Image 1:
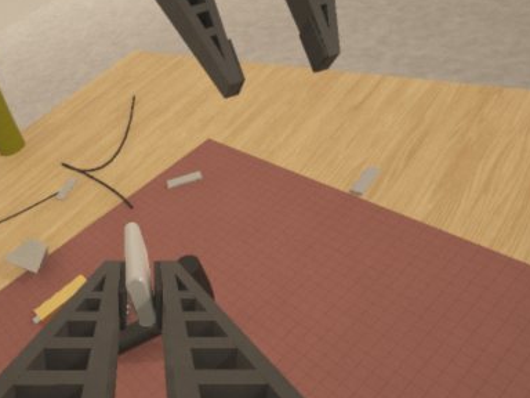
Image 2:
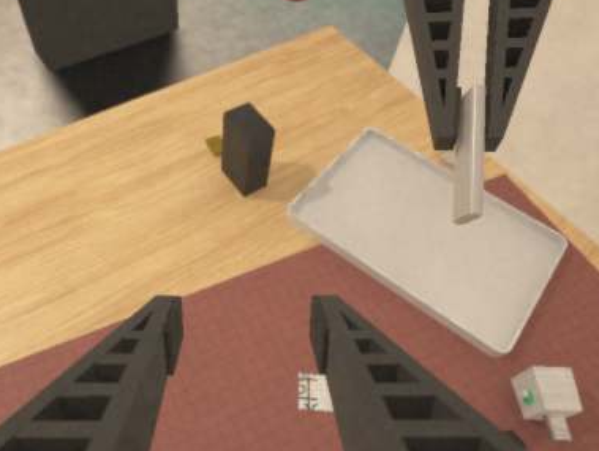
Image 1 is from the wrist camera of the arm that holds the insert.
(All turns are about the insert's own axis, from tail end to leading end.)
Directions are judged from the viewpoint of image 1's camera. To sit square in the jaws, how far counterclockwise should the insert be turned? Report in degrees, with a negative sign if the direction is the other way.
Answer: -17
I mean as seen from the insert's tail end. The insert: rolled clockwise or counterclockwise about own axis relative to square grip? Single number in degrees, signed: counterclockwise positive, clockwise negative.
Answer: 17
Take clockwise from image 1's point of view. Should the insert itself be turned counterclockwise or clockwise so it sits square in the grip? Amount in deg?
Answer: clockwise, 17 degrees
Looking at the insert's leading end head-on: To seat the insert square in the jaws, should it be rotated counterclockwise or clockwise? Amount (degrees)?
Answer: counterclockwise, 17 degrees
